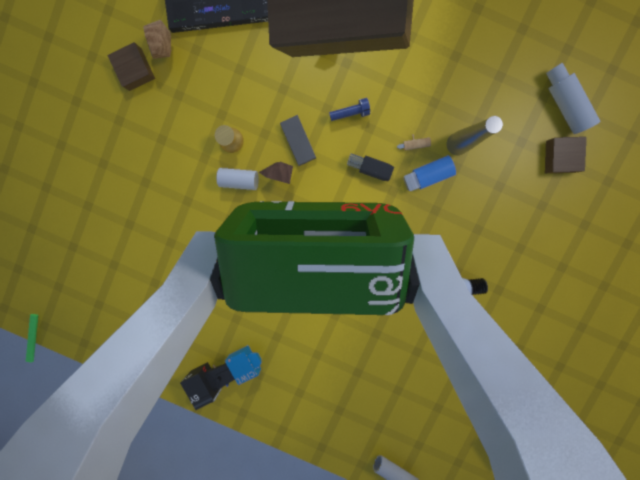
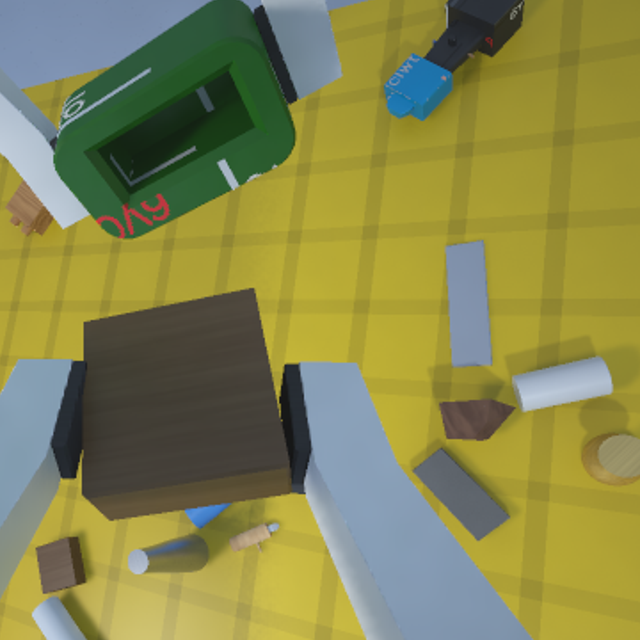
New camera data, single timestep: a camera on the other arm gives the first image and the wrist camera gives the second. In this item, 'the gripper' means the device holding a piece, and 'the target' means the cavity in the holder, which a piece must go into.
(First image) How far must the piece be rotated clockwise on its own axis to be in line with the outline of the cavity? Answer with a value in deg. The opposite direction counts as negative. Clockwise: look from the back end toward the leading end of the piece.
-18

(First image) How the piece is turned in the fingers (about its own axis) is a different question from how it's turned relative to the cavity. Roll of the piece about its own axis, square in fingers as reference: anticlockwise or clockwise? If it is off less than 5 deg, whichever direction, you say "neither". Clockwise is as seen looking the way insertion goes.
Anticlockwise

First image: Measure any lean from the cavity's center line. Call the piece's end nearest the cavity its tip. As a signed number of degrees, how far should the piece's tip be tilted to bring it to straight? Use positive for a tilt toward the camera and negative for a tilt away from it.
-6°

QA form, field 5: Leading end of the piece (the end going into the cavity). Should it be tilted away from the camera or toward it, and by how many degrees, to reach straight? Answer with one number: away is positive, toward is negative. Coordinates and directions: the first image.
6°

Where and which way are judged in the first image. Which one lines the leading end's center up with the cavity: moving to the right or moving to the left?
Left

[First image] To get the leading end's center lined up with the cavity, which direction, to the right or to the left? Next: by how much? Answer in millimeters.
7.8 mm left

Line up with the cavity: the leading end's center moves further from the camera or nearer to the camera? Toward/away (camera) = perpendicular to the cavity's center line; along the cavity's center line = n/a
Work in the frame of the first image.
Nearer

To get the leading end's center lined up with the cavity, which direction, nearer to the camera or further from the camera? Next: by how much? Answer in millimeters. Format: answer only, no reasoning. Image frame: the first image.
10.3 mm nearer

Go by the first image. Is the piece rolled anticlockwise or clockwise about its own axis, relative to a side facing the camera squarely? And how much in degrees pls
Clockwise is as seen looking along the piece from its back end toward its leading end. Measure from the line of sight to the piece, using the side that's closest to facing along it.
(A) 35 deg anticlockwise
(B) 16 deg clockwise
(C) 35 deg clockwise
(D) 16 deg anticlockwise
B
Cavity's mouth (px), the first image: (308, 221)
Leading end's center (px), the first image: (339, 48)
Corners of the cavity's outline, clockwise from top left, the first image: (254, 212), (366, 213), (371, 232), (243, 231)
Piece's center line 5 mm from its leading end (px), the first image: (340, 23)
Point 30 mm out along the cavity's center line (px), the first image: (306, 99)
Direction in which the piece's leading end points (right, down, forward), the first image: [0.00, 0.94, 0.34]
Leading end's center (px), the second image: (174, 323)
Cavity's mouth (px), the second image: (175, 143)
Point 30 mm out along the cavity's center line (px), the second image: (179, 231)
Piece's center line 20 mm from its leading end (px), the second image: (183, 415)
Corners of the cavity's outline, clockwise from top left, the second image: (95, 154), (229, 75), (256, 132), (129, 200)
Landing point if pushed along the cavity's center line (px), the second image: (170, 196)
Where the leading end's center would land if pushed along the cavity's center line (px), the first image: (336, 208)

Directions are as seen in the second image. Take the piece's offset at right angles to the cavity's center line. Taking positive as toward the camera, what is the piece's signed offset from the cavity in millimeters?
-12.8 mm
